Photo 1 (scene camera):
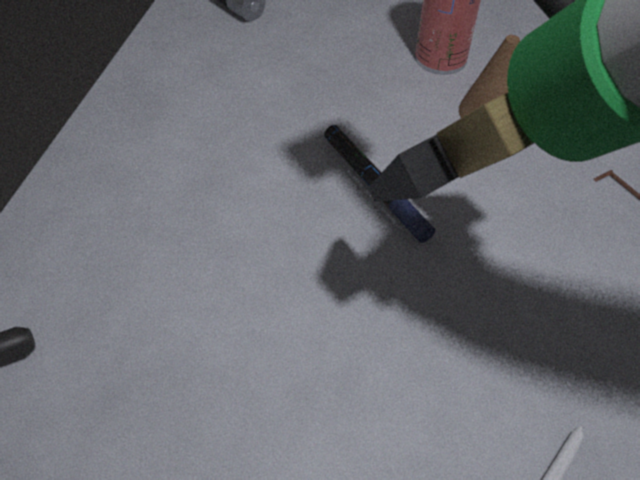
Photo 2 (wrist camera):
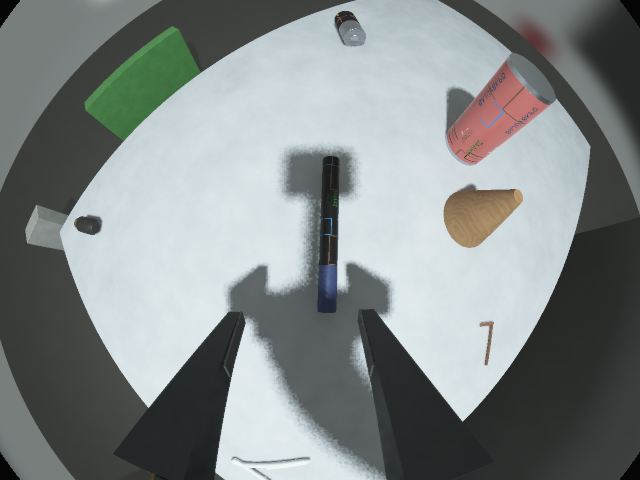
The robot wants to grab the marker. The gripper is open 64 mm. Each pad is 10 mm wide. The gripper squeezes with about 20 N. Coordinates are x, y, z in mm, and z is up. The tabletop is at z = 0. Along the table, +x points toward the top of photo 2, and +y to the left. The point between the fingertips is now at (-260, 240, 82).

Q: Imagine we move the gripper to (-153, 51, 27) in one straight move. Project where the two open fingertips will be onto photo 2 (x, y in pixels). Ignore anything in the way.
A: (468, 185) and (510, 189)

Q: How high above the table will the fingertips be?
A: 27 mm

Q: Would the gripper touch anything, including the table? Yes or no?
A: Yes

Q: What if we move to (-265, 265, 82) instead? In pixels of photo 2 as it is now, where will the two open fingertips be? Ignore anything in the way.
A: (204, 321) and (312, 324)

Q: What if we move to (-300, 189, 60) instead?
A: (331, 370) and (421, 359)
